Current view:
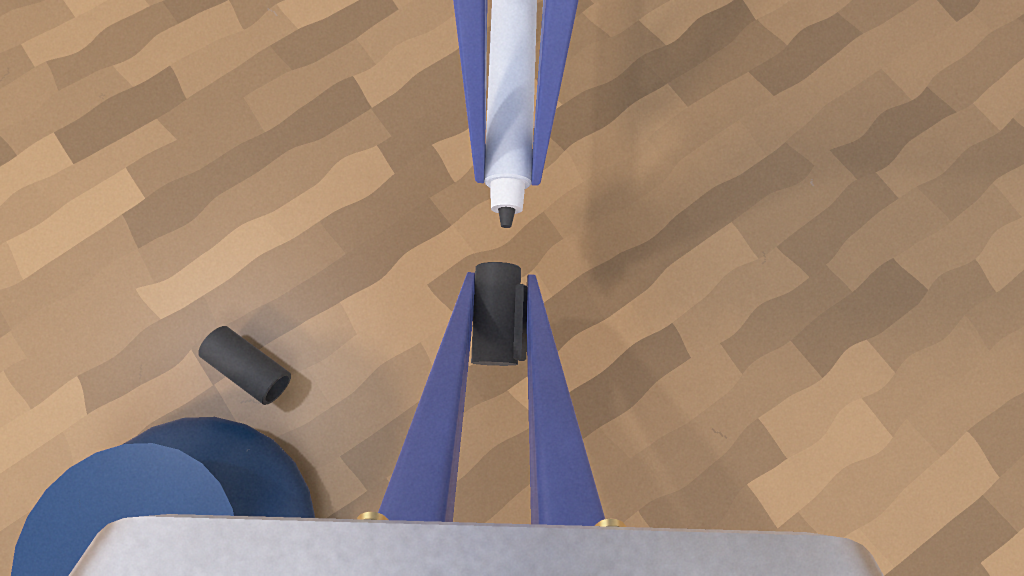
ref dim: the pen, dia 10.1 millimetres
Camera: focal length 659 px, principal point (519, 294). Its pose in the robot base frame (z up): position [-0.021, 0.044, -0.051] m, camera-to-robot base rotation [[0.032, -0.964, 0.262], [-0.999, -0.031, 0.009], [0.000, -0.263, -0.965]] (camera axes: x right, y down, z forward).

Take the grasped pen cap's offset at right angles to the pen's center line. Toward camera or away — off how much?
8 mm away from the camera.
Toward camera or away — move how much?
8 mm toward the camera.
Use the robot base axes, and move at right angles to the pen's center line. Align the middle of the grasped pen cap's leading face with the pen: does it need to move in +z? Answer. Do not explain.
Yes
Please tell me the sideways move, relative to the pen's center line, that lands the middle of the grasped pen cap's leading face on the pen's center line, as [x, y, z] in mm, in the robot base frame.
[-0.6, -2.1, 7.9]
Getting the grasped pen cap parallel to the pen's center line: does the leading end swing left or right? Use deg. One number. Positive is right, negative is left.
0
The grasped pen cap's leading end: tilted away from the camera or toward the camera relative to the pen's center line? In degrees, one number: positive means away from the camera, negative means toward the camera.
0
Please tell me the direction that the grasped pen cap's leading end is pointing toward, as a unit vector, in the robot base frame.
[1.00, 0.00, 0.08]
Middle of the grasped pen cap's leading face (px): (498, 267)
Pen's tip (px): (506, 226)
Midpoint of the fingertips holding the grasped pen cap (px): (501, 284)
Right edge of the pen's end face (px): (511, 226)
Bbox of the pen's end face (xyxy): [500, 225, 511, 228]
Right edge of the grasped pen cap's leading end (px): (521, 267)
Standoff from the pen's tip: 10 mm
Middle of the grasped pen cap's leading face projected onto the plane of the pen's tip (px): (499, 233)
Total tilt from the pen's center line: 0 degrees
